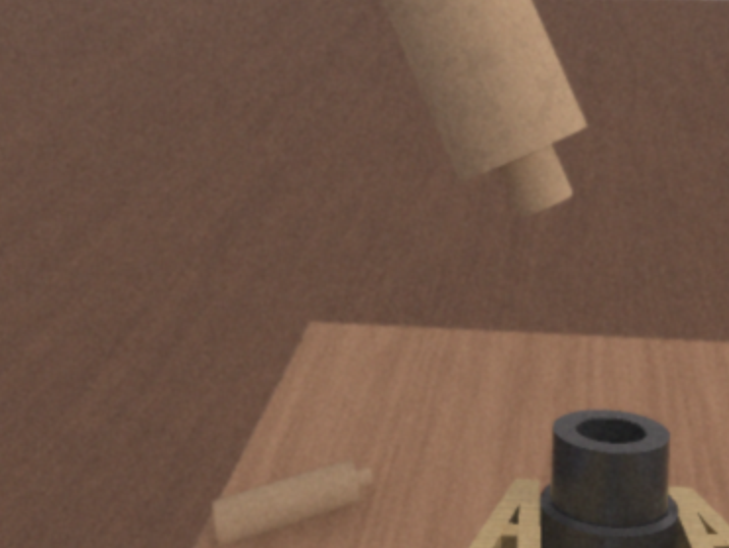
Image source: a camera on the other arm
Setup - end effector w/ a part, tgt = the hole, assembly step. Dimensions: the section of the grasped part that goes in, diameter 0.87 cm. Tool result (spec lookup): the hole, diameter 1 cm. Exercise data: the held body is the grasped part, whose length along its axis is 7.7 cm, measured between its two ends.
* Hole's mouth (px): (611, 429)
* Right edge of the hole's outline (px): (646, 432)
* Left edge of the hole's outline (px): (576, 427)
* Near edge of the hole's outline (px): (612, 442)
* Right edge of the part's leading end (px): (571, 194)
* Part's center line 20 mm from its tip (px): (492, 83)
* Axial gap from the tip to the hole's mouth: 31.2 mm
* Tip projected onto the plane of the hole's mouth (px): (537, 417)
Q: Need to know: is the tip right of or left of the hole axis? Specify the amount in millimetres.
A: Left, 10.7 mm
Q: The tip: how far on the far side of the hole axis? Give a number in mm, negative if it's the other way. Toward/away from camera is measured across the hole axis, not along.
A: +2.9
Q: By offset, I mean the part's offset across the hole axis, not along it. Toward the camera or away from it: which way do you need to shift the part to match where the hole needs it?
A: Toward
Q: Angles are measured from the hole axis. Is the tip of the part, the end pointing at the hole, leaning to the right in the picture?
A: Yes
